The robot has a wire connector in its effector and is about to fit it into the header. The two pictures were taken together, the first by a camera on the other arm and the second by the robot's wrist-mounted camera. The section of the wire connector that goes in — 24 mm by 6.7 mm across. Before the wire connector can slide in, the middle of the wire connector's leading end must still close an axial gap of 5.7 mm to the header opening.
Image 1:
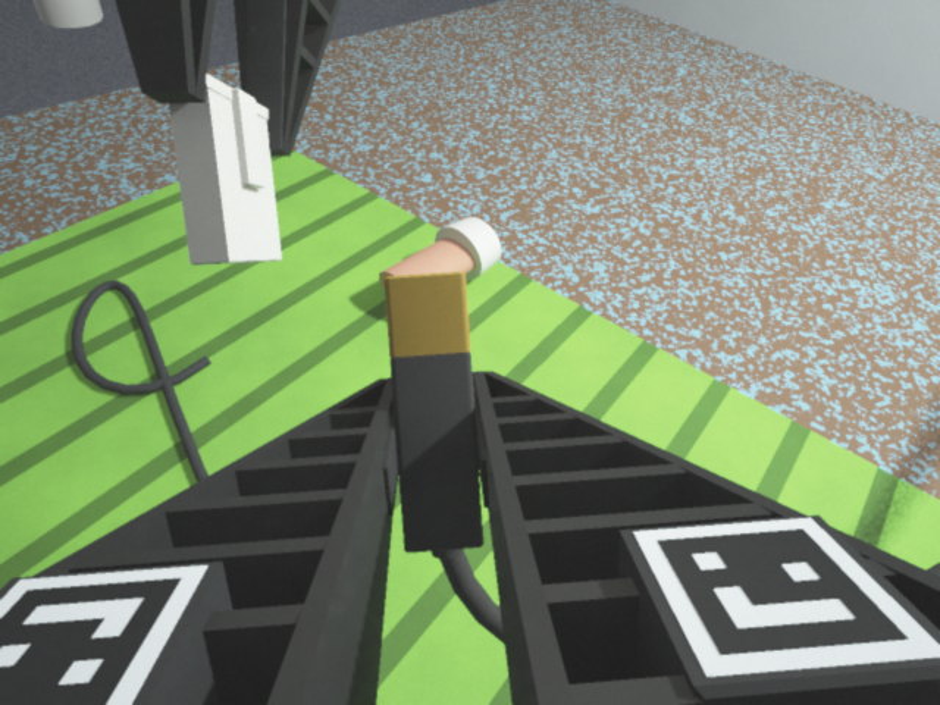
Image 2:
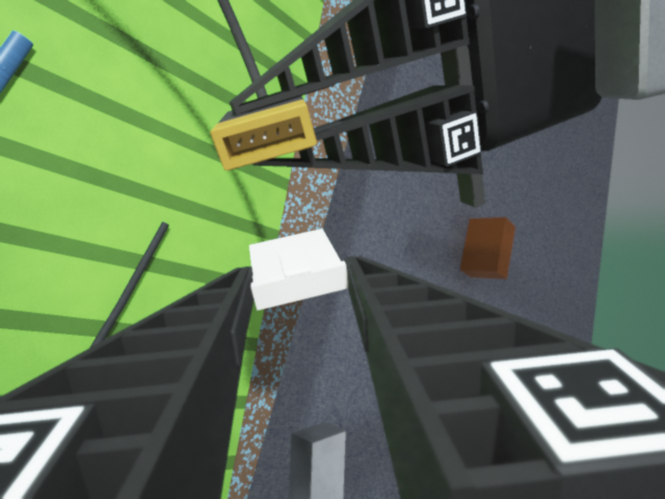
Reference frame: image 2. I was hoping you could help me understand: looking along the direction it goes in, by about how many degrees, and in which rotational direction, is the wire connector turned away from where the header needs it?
6° clockwise

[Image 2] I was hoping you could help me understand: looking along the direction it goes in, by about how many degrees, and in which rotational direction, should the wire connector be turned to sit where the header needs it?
6° counterclockwise

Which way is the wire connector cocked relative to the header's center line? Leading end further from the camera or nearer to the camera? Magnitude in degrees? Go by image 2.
2° further

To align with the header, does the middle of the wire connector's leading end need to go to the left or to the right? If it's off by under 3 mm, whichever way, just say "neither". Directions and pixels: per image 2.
left

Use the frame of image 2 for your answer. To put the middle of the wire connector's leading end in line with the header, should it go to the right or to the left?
left

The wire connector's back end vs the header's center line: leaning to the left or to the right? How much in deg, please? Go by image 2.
6° right

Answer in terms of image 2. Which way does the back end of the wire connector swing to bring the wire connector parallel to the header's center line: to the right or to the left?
left

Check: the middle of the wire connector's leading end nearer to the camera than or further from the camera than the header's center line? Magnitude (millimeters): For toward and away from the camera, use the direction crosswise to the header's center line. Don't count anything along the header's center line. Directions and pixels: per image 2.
33 mm further

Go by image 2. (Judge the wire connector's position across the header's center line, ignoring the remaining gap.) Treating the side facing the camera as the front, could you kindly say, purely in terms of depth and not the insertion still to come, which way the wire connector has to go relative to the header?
Toward the front

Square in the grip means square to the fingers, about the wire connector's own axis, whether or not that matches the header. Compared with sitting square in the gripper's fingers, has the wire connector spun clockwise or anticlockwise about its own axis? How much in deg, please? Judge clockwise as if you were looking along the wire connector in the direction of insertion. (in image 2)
5° anticlockwise
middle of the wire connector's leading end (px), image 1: (240, 262)
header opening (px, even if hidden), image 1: (427, 280)
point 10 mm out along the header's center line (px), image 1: (423, 224)
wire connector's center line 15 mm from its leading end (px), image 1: (230, 178)
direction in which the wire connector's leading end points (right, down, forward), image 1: [0.07, 0.99, 0.16]
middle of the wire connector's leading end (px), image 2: (288, 246)
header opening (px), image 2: (264, 138)
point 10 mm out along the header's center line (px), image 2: (263, 144)
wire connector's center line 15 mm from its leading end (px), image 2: (294, 265)
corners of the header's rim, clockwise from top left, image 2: (221, 137), (299, 115), (306, 139), (230, 160)
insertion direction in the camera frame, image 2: [-0.11, -0.41, 0.91]
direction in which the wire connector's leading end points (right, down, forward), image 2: [-0.21, -0.38, 0.90]
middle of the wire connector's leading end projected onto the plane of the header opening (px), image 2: (287, 239)
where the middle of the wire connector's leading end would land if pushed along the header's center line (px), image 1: (243, 293)

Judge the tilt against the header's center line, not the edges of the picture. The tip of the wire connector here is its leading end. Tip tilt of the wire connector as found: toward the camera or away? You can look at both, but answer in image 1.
As found, the tip is tilted 6° away from the camera.

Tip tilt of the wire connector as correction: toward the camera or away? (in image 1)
As correction, the tip should be tilted 6° toward the camera.
